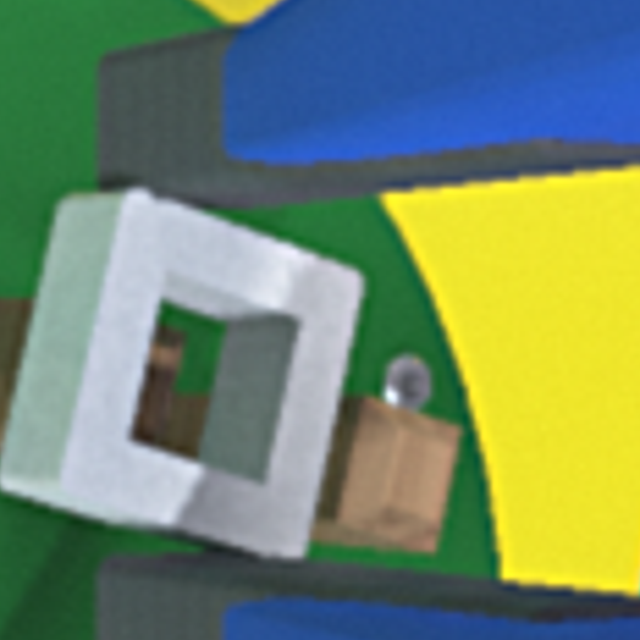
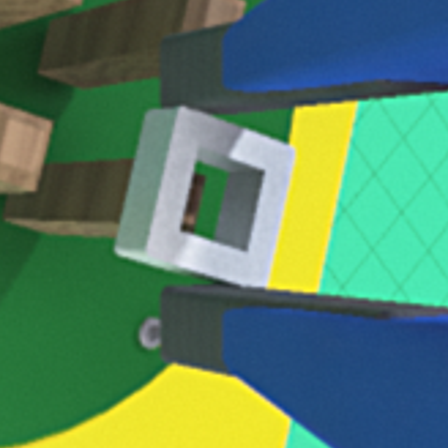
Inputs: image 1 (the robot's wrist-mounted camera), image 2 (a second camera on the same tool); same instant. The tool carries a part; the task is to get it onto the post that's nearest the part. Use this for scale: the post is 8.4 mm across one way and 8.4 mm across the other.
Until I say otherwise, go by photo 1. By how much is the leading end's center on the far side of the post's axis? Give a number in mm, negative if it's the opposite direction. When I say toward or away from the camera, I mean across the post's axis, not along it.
-0.1
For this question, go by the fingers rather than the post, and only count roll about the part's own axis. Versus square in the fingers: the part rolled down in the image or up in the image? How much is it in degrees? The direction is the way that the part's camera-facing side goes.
15 degrees up
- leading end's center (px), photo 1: (145, 379)
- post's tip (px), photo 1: (135, 380)
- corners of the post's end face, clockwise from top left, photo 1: (111, 329), (176, 351), (158, 430), (93, 408)
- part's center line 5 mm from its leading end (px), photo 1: (199, 379)
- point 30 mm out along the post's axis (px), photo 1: (520, 379)
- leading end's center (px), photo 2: (188, 200)
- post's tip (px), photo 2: (181, 199)
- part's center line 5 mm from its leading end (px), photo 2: (214, 200)
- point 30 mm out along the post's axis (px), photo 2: (372, 199)
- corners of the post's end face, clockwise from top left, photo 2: (169, 174), (201, 185), (192, 224), (160, 214)
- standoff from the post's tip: 1.1 mm
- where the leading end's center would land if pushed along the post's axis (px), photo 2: (182, 200)
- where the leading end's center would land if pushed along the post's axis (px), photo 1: (133, 379)
